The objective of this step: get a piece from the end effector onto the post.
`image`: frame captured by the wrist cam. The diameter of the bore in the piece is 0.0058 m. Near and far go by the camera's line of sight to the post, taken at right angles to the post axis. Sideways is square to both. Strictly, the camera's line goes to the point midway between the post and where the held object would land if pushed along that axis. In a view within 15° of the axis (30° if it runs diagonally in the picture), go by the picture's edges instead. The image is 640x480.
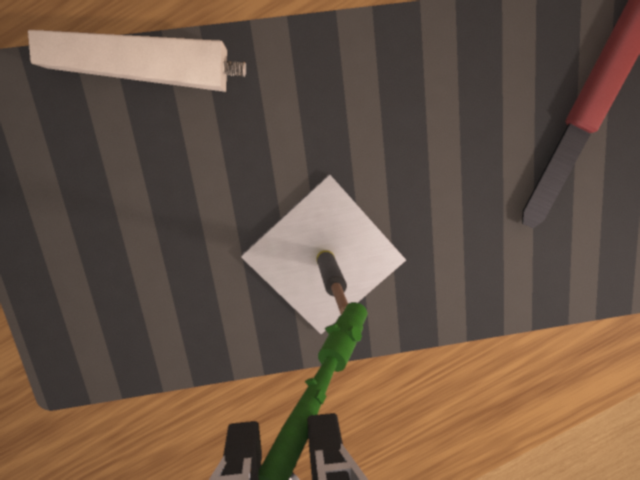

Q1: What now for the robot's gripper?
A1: Swing the piece's rear end 32.3° to the right and 4.6° nearer to the camera, pivoting on its leading end. Shift the piece 4.9 mm to the left and 0.7 mm further from the camera. Then guide it straight on.
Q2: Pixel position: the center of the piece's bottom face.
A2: (356, 310)
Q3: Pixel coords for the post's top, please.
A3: (345, 312)
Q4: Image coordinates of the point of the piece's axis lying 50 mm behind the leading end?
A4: (312, 398)
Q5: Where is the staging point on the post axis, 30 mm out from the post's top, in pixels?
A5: (358, 345)
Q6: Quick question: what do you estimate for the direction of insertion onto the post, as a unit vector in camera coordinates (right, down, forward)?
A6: [-0.09, -0.24, 0.97]
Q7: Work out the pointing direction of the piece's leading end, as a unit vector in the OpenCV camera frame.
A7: [0.39, -0.47, 0.79]
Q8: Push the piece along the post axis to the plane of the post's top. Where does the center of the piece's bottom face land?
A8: (355, 307)
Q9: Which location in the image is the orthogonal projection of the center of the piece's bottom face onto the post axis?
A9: (347, 316)
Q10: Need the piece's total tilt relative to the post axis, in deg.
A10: 32.6°
